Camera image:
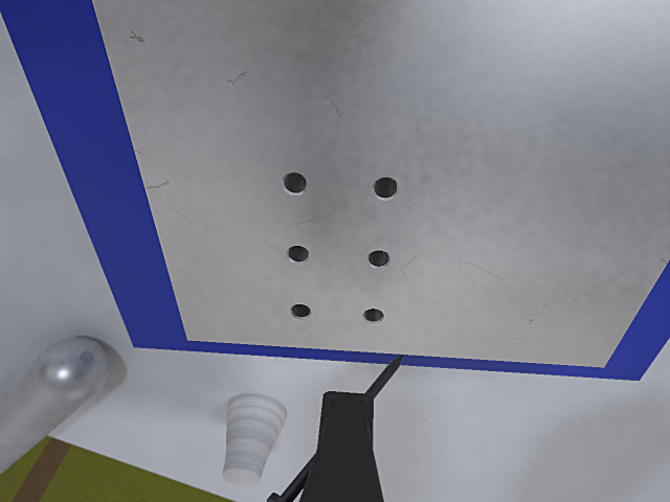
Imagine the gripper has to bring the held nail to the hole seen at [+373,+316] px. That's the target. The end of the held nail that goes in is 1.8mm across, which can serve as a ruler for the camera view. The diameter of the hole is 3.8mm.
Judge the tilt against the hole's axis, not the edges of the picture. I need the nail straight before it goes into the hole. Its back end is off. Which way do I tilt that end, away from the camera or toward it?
Away from the camera.
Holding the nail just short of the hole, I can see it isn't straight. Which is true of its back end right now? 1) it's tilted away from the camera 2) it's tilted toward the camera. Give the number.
2
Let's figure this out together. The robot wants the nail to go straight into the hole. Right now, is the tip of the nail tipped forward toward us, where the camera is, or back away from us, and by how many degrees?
Back away from us, 5 degrees.
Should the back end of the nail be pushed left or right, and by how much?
Right, 33°
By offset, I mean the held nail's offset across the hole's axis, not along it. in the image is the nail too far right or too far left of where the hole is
too far right
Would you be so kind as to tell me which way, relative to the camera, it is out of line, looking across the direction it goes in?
Away from the camera
